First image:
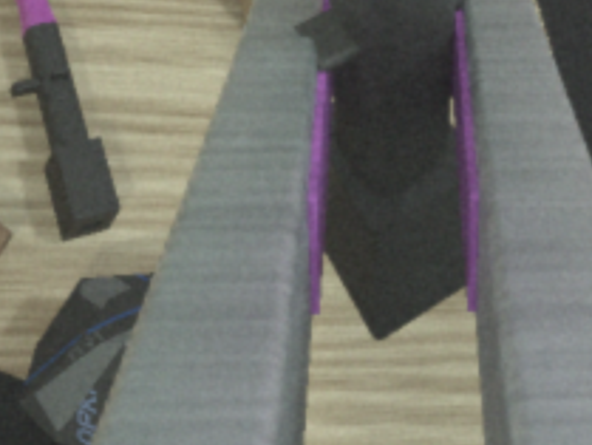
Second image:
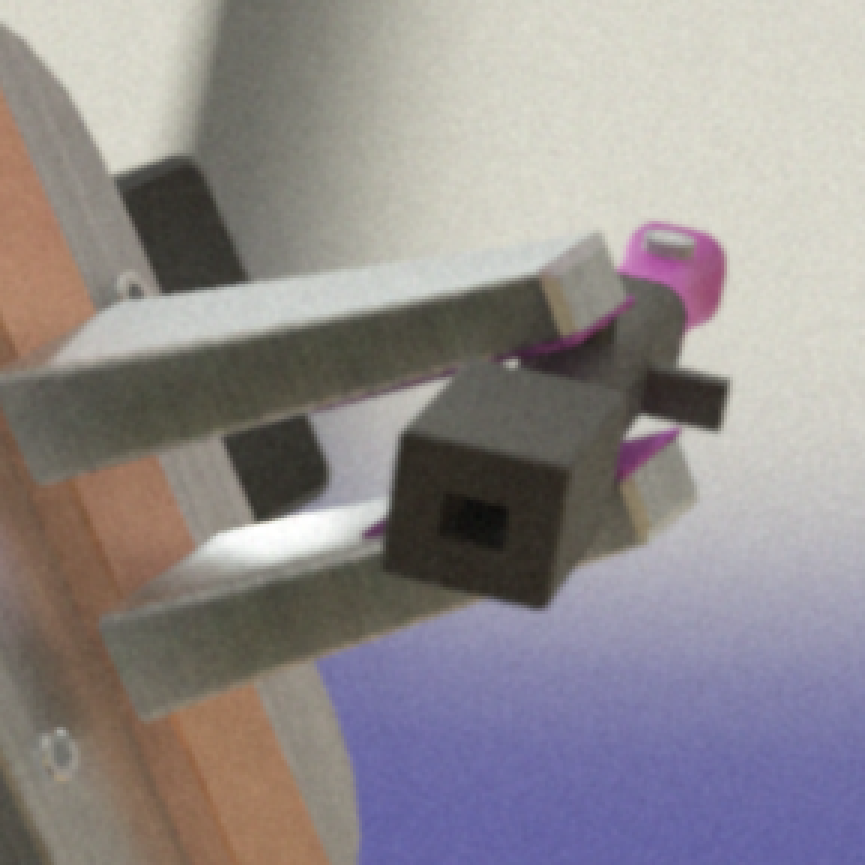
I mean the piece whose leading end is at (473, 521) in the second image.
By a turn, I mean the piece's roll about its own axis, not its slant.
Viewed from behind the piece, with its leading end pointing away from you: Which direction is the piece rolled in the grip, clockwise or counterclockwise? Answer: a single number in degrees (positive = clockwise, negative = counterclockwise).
-31
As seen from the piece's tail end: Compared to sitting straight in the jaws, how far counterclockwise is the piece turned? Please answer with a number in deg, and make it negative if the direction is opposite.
31
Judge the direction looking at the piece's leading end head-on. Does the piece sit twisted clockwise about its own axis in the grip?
yes
